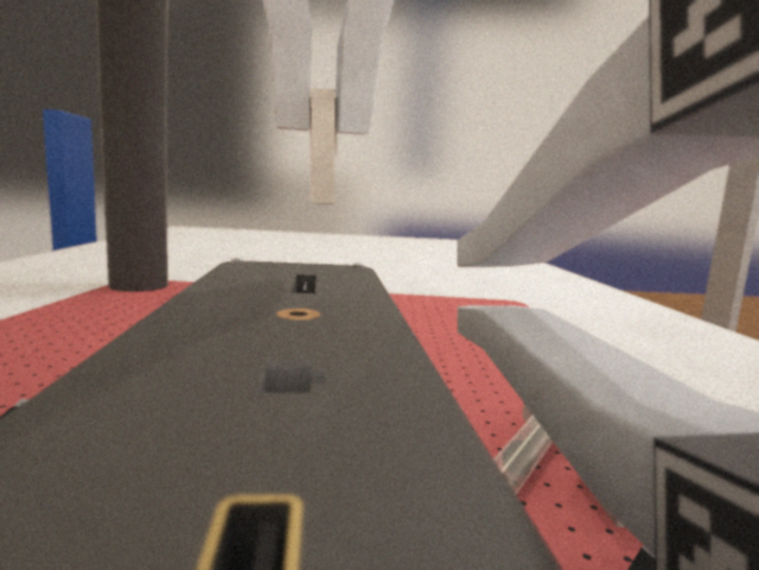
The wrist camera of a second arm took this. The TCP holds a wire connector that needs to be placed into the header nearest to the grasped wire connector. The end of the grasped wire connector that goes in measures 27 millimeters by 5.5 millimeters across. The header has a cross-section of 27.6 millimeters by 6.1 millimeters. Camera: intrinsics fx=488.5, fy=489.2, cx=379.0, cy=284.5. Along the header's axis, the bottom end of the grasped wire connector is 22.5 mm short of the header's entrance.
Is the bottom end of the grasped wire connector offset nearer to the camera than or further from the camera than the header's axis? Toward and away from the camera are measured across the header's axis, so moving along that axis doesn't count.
Further
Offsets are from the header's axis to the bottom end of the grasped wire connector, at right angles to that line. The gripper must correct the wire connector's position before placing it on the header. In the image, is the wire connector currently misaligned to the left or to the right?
To the right
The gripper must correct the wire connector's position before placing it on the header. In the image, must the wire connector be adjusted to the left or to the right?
To the left
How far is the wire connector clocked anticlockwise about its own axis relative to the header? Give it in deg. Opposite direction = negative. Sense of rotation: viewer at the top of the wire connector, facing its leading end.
3
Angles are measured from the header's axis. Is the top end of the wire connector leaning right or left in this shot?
Left.
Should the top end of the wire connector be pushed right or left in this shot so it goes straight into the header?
Right.
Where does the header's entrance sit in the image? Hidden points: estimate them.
(305, 283)
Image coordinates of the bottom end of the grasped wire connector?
(321, 201)
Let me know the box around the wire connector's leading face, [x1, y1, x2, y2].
[311, 199, 334, 204]
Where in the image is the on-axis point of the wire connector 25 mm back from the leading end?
(320, 107)
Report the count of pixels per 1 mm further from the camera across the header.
0.7
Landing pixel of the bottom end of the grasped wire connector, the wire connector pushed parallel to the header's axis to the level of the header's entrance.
(319, 280)
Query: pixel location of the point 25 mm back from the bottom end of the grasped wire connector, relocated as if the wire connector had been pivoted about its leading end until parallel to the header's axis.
(324, 108)
